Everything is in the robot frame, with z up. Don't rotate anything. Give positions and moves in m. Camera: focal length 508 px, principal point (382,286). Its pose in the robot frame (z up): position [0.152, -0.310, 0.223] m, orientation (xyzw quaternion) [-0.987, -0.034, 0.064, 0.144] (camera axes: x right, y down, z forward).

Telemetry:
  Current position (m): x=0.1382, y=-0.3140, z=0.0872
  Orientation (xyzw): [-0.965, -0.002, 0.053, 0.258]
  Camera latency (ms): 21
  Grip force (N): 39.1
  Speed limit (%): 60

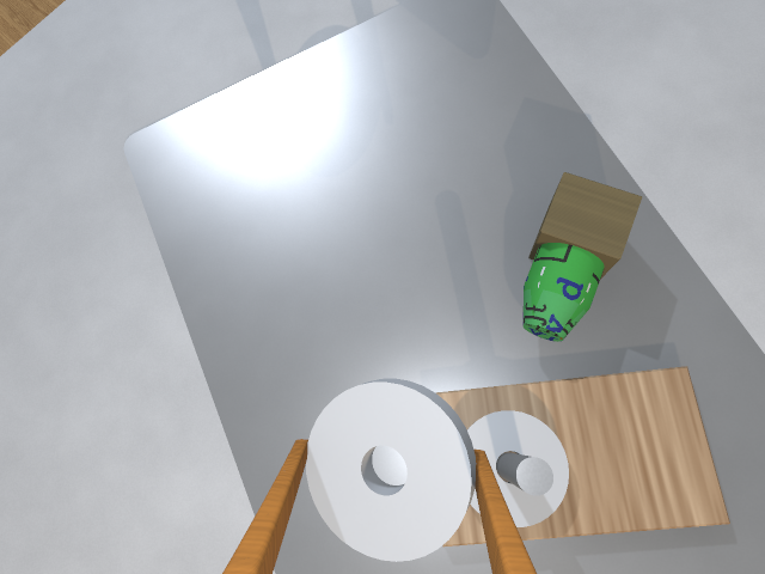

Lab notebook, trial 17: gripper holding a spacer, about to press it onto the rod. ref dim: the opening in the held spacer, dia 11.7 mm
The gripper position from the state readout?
x=0.1382, y=-0.3140, z=0.0872
